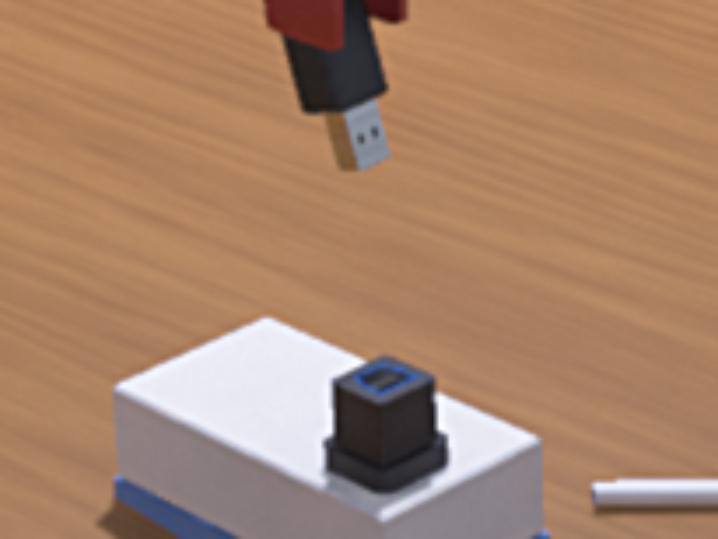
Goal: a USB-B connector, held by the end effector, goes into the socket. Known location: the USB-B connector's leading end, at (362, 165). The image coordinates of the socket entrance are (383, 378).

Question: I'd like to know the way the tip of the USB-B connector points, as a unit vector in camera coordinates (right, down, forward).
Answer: [0.26, 0.95, 0.19]

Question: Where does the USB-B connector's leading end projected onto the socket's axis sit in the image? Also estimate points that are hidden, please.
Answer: (373, 161)

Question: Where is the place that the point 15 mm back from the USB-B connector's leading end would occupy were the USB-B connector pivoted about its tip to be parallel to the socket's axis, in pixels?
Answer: (359, 89)

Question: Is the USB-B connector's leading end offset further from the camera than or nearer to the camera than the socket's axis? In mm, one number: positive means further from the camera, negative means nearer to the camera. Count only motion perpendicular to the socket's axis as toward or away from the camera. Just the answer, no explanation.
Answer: -1.7

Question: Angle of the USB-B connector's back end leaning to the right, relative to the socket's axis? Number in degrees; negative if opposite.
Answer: -12

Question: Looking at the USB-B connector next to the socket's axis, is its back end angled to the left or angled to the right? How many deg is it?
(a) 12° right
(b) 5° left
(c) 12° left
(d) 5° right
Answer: c

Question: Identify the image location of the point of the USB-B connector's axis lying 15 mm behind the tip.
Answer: (341, 87)

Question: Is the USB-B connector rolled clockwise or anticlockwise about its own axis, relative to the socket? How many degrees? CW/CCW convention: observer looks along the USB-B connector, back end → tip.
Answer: Can't tell exactly from this view: somewhere between 31° clockwise and 6° anticlockwise. A closer look or another angle would help.

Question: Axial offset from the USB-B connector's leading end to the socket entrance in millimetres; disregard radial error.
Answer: 44.7 mm

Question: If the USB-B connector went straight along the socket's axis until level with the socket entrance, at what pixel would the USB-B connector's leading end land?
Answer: (372, 383)

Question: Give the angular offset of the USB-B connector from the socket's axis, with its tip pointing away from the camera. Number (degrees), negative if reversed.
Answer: -11

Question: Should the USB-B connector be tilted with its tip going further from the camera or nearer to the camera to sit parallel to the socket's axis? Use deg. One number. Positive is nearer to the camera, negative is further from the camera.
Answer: -11
